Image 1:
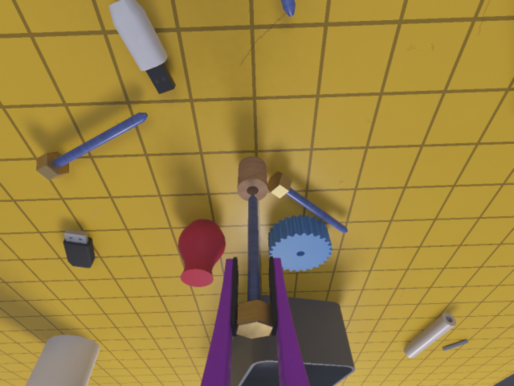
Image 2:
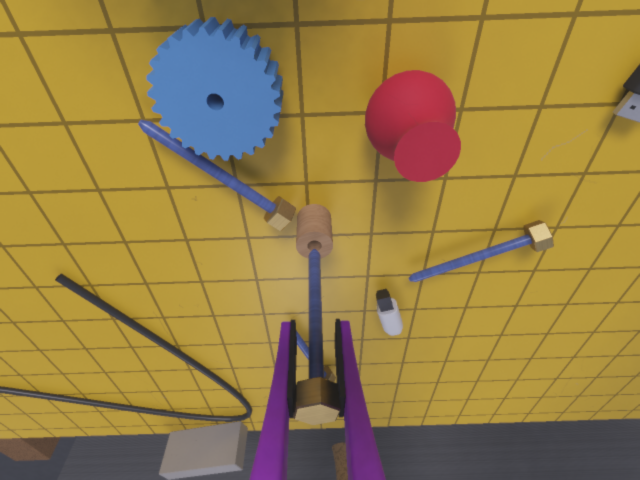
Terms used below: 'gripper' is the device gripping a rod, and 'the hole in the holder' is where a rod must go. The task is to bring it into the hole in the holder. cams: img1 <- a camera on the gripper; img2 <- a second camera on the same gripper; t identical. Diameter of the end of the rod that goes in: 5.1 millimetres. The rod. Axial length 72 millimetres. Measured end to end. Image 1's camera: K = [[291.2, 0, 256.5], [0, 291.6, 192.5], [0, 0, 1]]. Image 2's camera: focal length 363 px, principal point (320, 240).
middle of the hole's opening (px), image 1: (252, 190)
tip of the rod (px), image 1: (252, 196)
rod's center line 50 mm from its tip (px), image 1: (253, 276)
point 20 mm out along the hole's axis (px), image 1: (252, 216)
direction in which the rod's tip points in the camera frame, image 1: [-0.02, -0.67, 0.74]
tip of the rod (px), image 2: (314, 250)
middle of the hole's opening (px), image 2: (314, 246)
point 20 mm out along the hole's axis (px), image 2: (314, 278)
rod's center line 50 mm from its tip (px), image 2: (315, 348)
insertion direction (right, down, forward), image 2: [-0.02, -0.66, 0.75]
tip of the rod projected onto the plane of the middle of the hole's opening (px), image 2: (314, 244)
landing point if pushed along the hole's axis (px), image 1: (252, 191)
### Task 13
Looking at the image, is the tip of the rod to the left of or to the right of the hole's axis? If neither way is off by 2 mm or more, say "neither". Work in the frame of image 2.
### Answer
neither
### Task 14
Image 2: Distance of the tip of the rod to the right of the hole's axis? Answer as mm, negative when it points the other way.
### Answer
-0.1
